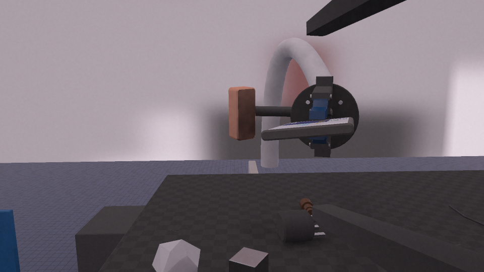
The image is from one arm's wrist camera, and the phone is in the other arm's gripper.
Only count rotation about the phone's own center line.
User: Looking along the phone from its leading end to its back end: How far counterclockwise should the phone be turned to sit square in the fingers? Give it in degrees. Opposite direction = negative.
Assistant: -7
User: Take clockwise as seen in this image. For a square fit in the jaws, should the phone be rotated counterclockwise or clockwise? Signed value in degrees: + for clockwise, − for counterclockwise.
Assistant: 7
